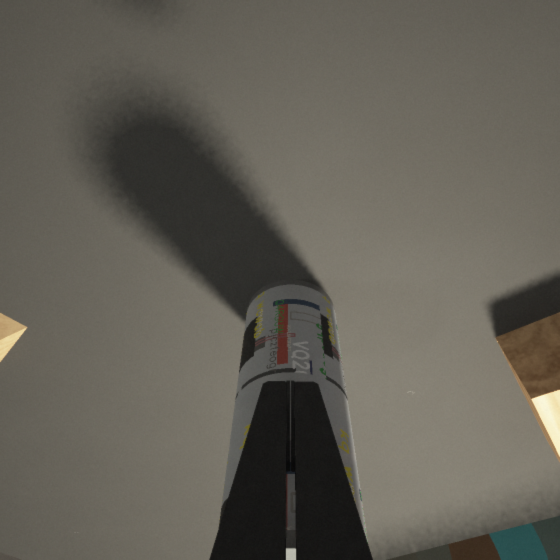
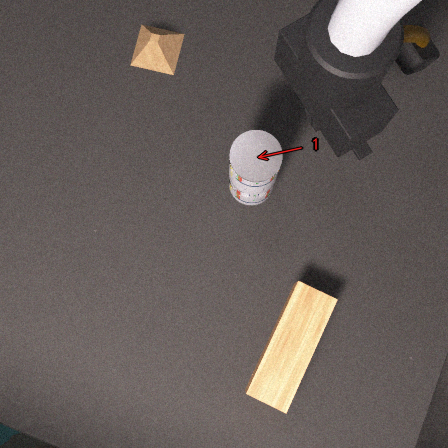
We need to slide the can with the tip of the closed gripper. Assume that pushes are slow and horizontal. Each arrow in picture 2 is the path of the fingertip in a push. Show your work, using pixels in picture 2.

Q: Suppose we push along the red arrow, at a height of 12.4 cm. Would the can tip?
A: Center of mass: [253, 171]
Path: [301, 147] to [258, 157]
The push is 12.4 cm up, and the edge of the base is 2.6 cm past the center of mass.
Tipping takes table friction over about 0.2, and most tables have more.
Answer: Yes.
